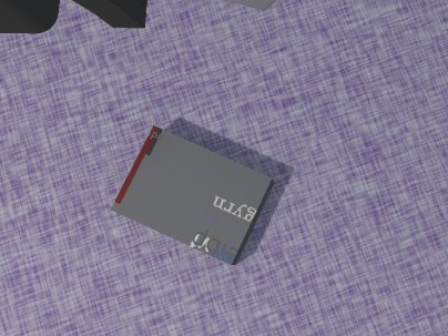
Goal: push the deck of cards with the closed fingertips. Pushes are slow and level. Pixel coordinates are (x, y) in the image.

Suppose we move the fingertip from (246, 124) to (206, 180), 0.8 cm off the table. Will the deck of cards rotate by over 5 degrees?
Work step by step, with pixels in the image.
In the image, it goes mostly down.
The center of mass is at (194, 195).
The push's line passes through the center of mass.
Pushing down, through the center of mass, slides it with almost no turn.
Answer: No
